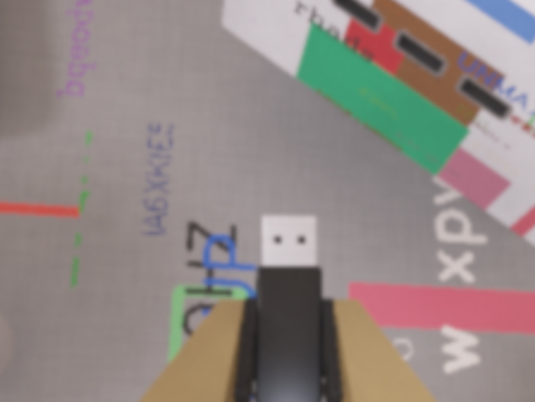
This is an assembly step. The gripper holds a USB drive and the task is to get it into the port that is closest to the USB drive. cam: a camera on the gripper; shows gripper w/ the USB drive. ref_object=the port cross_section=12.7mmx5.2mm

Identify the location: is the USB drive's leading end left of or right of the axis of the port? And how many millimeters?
0.0 mm

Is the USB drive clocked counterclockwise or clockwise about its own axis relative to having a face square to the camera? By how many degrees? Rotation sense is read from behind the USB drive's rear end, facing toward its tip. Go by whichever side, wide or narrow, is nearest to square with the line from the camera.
0.0°

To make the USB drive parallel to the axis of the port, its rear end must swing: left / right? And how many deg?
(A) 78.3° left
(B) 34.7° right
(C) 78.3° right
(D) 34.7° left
D

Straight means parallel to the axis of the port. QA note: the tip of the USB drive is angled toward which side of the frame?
Left

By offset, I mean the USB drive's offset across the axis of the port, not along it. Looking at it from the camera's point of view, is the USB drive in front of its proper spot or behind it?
behind

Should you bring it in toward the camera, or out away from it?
In toward the camera

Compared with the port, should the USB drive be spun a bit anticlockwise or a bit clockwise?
clockwise
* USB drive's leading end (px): (289, 219)
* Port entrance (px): (419, 53)
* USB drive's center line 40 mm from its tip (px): (288, 398)
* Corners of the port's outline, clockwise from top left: (401, 32), (444, 62), (437, 74), (395, 45)
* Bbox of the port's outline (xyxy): [395, 32, 444, 74]
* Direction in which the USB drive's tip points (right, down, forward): [0.00, -0.95, 0.32]
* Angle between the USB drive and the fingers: 46.6°
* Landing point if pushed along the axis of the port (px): (414, 60)
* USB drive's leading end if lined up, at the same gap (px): (293, 215)
